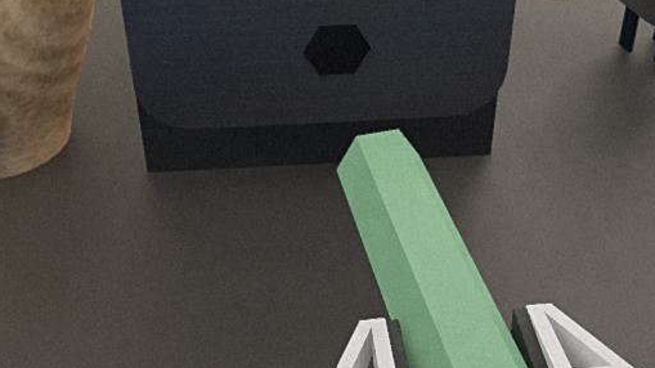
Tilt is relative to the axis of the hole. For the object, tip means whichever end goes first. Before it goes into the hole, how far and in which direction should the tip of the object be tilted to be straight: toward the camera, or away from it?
2.0° away from the camera

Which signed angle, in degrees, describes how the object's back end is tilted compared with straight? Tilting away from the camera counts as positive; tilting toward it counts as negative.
+2.0°

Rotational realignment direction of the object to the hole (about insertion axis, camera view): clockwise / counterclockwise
clockwise

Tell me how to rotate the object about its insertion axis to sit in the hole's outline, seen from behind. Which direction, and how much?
Clockwise, 2.6 degrees

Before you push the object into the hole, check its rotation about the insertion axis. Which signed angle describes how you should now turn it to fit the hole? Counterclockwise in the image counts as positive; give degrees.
-2.6°

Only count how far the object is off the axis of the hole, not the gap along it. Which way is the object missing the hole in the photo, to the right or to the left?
It's missing it to the right.

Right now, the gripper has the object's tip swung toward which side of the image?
Left
